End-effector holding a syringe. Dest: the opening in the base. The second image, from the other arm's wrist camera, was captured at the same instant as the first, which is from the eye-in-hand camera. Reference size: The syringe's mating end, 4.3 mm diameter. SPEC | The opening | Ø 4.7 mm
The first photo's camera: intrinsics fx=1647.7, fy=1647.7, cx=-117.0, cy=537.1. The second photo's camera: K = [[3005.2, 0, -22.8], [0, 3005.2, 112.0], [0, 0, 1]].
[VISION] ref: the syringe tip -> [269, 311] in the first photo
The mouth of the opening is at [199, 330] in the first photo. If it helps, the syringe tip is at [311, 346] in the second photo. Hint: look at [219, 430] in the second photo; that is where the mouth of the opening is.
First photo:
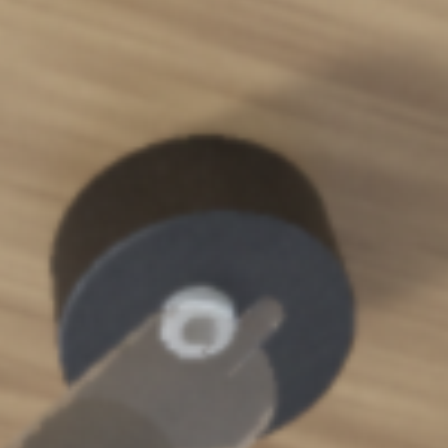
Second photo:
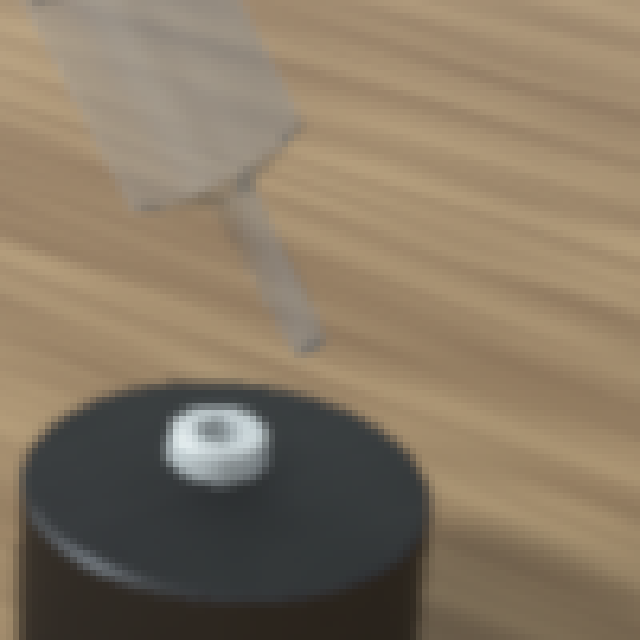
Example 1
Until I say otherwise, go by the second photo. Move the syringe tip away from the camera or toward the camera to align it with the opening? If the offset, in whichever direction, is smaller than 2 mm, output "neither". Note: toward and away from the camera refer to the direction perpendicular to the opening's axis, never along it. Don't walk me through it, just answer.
Toward
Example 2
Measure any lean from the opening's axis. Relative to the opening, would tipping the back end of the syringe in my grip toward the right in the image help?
Yes
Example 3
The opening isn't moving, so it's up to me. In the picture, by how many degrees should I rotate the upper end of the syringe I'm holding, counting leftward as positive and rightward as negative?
-31°
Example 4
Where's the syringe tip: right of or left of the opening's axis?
Right
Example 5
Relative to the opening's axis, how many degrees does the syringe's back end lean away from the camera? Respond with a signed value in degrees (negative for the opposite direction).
14
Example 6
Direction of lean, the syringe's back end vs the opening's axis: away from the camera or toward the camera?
Away
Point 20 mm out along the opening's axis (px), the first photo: [220, 433]
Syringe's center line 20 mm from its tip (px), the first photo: [195, 384]
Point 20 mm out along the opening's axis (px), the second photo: [231, 235]
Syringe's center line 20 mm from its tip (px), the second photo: [212, 156]
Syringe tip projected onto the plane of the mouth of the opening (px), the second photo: [307, 405]
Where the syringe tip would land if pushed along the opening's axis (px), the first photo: [261, 281]
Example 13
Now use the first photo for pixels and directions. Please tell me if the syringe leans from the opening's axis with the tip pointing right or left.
Right
